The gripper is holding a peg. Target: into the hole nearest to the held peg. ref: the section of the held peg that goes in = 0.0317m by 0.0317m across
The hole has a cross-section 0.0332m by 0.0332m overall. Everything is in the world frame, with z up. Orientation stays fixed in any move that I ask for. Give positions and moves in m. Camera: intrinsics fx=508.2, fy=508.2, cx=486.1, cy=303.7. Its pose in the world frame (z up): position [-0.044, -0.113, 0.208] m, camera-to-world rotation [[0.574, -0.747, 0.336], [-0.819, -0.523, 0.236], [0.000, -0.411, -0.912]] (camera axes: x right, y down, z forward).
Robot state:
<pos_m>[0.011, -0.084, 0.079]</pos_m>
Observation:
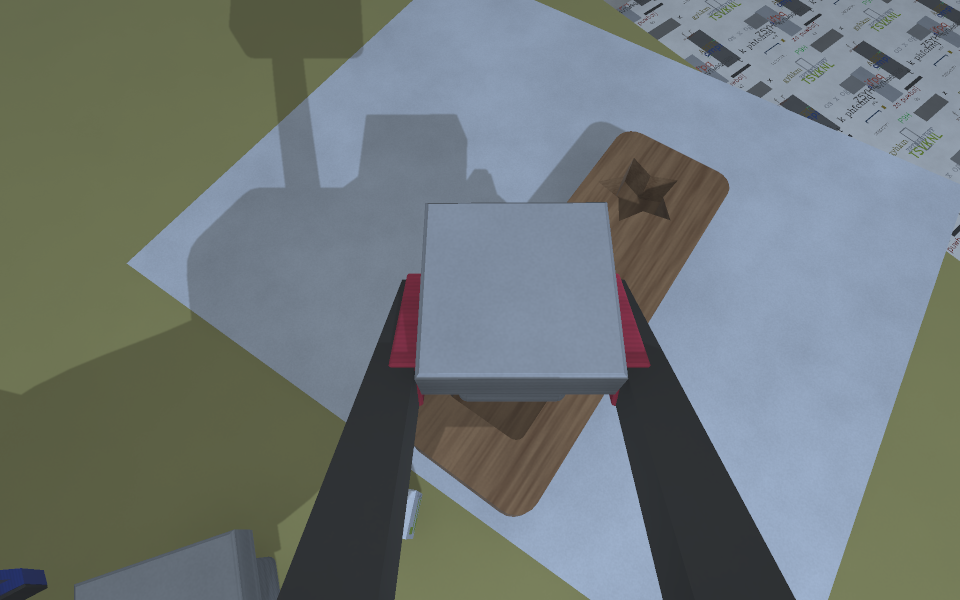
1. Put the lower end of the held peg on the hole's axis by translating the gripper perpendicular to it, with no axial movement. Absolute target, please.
[0.012, -0.083, 0.079]
